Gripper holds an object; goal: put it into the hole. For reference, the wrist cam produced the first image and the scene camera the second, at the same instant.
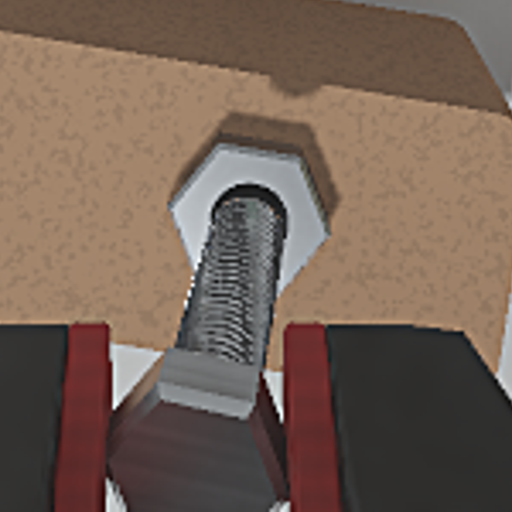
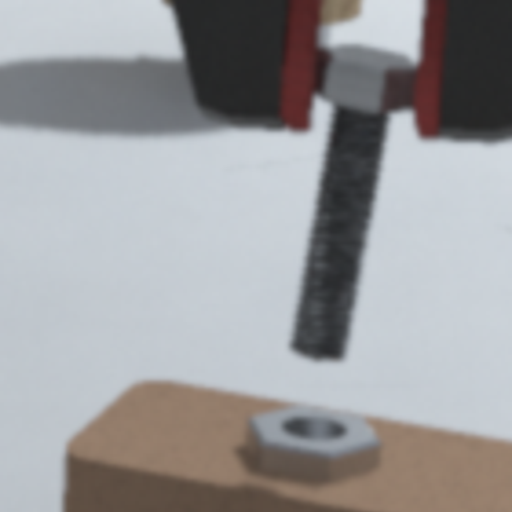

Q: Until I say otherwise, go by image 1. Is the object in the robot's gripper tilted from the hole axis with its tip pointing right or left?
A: right

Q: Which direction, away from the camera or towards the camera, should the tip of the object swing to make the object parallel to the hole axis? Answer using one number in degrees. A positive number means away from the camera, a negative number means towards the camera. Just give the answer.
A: 1

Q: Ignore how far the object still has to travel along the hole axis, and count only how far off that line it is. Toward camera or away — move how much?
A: 2.9 mm away from the camera.

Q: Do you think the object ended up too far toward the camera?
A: Yes
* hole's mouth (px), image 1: (249, 222)
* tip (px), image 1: (247, 233)
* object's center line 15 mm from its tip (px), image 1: (224, 336)
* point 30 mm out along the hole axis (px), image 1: (245, 430)
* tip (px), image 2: (317, 352)
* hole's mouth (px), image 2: (314, 428)
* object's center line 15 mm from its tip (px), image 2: (344, 205)
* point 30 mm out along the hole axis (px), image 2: (337, 135)
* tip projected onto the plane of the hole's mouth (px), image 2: (311, 438)
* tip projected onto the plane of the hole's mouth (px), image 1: (248, 187)
